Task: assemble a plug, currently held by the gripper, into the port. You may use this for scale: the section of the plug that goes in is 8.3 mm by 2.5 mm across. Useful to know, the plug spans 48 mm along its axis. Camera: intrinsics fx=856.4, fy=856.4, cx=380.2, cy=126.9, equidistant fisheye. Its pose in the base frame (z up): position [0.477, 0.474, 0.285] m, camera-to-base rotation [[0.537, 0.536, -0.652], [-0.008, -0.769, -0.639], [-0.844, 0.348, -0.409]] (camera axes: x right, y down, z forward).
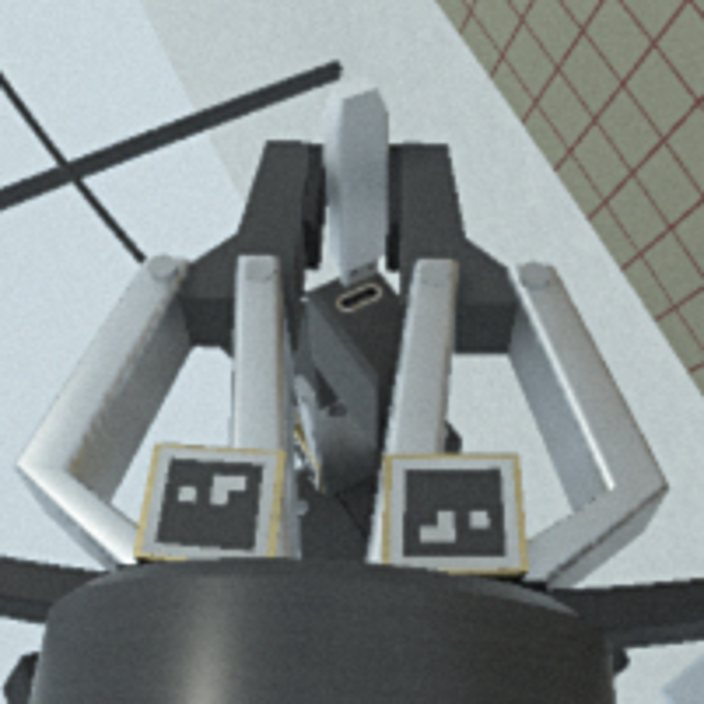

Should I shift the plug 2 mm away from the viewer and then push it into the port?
Yes. It's already straight, so go ahead.

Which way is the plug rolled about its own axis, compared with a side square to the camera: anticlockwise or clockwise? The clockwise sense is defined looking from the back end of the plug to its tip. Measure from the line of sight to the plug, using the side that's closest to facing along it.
anticlockwise

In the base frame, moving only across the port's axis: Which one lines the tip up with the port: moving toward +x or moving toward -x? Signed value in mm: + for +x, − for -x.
-2

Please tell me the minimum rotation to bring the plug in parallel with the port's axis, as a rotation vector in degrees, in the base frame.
[0, 0, 0]

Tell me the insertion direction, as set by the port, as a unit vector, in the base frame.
[0.00, -1.00, 0.01]

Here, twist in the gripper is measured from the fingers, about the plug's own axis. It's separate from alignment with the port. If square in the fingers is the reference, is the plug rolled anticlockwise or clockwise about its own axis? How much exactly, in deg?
Can't tell exactly from this view: somewhere between 10.0 deg anticlockwise and 38.0 deg anticlockwise. A closer look or another angle would help.

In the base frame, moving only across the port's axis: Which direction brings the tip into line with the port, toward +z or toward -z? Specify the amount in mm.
-z, 1 mm

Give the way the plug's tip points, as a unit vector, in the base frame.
[0.00, -1.00, 0.01]
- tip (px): (359, 276)
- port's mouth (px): (359, 297)
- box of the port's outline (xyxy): [340, 287, 377, 308]
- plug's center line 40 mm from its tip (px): (355, 124)
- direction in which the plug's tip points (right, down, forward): [0.00, 0.77, 0.63]
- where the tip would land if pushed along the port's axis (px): (360, 305)
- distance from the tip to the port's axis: 2 mm
